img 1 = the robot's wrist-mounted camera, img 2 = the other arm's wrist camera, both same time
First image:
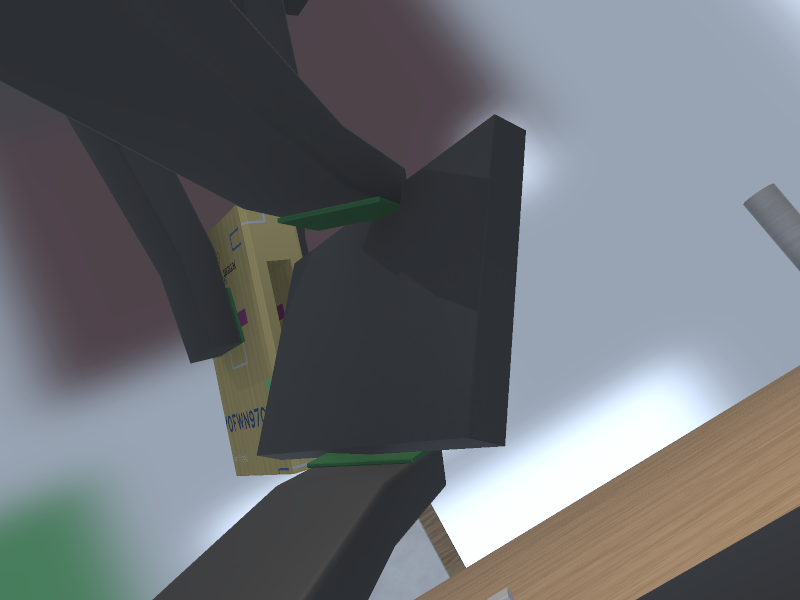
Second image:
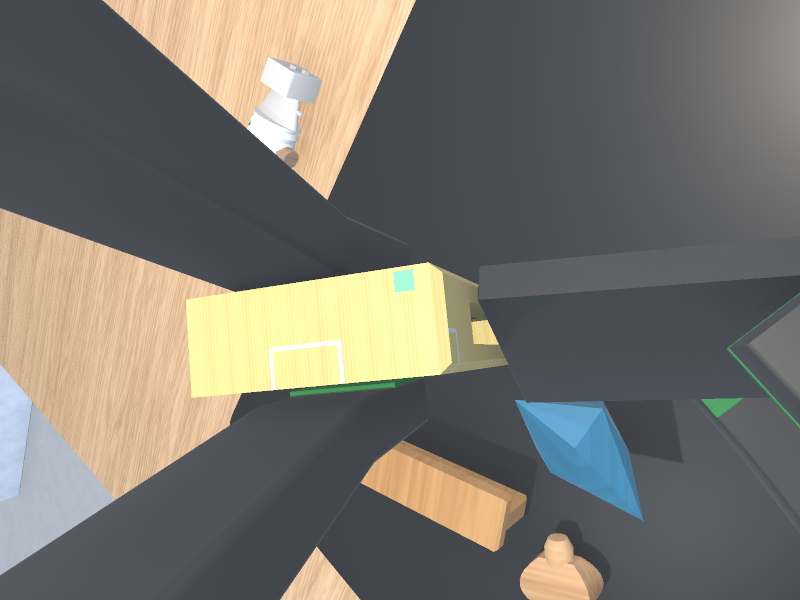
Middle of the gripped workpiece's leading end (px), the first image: (288, 357)
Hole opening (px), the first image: (298, 353)
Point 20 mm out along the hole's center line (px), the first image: (333, 340)
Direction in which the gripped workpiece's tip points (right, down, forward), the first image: [-0.51, 0.23, 0.83]
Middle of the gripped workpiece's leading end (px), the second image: (505, 344)
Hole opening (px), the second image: (499, 327)
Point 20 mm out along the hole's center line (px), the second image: (597, 316)
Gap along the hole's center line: 1 mm
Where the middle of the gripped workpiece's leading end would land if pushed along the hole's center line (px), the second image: (502, 345)
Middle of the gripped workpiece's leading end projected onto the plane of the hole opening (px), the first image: (286, 357)
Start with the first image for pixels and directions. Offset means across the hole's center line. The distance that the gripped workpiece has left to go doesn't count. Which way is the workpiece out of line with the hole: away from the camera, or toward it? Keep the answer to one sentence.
It is out of line toward the camera.
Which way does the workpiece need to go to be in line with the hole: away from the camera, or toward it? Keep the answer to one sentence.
It needs to go away from the camera.
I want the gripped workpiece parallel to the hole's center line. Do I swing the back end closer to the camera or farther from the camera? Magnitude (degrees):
Farther, 3°
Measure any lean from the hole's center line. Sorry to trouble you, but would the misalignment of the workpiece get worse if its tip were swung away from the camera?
Yes
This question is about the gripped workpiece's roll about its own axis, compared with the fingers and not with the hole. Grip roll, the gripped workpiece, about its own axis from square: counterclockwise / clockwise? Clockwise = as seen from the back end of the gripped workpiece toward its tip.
Clockwise
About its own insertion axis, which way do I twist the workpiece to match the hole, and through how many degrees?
Counterclockwise, through 24 degrees.
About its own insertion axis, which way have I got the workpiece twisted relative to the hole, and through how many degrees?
Clockwise, through 24 degrees.
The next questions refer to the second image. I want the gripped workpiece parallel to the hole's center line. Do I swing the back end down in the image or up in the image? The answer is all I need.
Up
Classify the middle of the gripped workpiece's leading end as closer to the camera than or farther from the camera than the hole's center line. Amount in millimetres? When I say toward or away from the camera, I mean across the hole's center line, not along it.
0 mm
